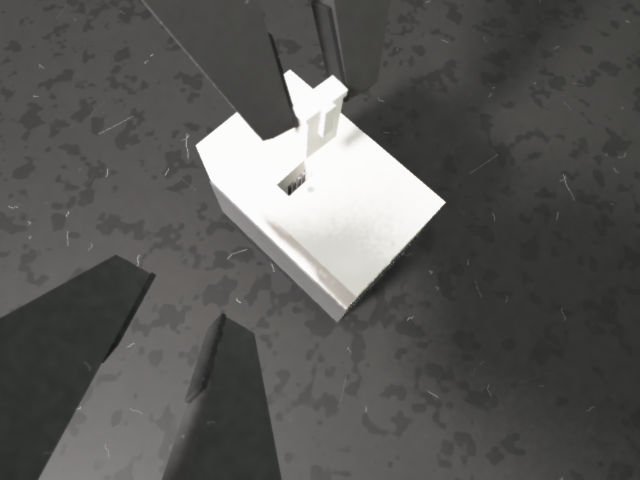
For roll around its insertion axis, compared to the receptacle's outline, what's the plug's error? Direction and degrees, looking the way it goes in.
Clockwise 4°
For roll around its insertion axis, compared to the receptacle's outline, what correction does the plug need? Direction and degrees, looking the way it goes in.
Counterclockwise 4°
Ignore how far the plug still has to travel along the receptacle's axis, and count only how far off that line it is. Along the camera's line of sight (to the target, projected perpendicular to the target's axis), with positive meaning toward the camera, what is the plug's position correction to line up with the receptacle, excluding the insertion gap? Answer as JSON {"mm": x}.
{"mm": 5}
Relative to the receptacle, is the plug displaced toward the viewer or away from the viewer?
Away from the viewer
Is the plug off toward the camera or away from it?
away
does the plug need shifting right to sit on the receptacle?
no
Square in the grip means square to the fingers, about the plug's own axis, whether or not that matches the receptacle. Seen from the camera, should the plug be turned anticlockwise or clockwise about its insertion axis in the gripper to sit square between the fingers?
Clockwise
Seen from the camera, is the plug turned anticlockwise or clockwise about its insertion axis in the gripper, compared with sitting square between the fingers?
Anticlockwise
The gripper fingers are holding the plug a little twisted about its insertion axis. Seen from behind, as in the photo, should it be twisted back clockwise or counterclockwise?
Clockwise
